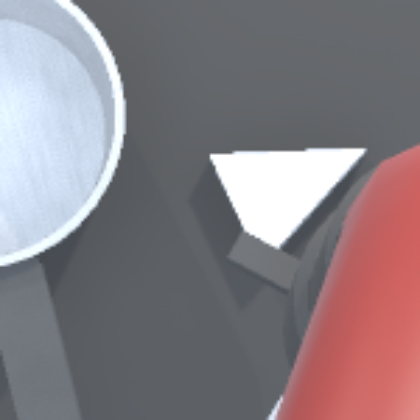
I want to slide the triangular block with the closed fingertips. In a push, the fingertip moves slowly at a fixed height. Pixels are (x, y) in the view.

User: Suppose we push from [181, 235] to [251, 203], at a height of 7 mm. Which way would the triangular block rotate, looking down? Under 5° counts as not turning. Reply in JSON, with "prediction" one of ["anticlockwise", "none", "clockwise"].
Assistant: {"prediction": "none"}
